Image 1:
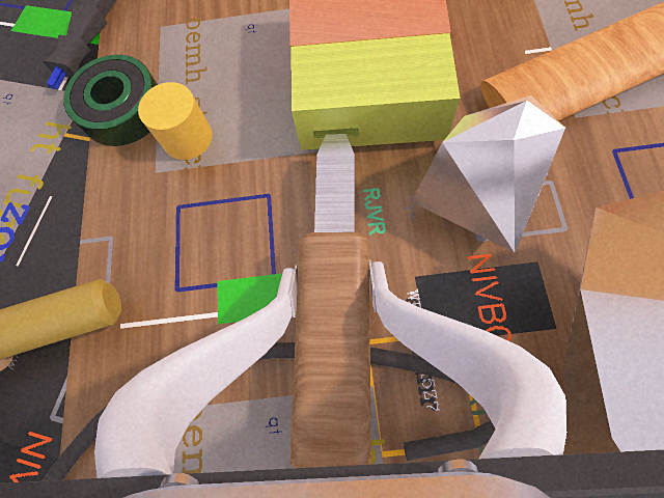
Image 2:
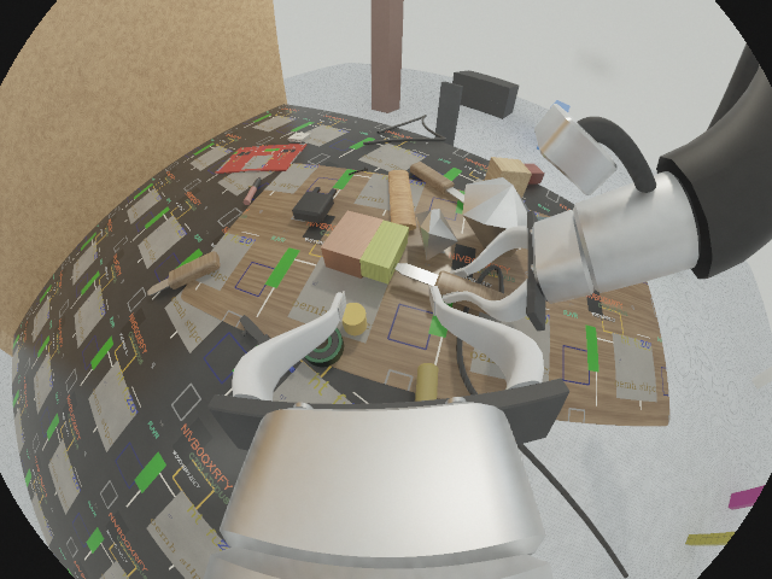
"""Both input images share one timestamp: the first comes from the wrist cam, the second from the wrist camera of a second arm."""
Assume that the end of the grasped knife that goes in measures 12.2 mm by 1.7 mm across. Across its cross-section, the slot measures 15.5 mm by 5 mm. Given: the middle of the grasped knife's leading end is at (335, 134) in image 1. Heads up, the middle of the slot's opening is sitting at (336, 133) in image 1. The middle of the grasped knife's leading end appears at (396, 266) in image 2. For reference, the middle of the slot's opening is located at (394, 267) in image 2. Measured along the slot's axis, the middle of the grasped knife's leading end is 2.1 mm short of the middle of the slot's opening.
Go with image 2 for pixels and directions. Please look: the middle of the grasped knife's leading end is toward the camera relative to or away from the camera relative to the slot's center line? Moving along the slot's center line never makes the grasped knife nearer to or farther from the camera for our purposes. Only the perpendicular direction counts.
Toward
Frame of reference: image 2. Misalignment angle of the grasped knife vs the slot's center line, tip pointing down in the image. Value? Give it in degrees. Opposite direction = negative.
-3
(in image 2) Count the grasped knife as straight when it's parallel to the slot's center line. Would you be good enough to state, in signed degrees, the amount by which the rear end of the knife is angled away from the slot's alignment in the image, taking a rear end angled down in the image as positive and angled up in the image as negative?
+3°
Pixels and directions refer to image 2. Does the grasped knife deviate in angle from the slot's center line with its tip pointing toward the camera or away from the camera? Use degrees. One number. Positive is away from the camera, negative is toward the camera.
+1
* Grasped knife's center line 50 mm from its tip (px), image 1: (333, 280)
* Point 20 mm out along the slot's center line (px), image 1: (338, 186)
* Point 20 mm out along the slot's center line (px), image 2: (415, 274)
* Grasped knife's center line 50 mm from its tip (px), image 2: (451, 286)
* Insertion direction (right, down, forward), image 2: [-0.93, -0.30, 0.20]
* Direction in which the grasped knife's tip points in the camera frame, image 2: [-0.91, -0.35, 0.22]
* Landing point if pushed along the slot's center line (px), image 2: (394, 265)
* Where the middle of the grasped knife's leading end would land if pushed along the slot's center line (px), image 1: (335, 129)
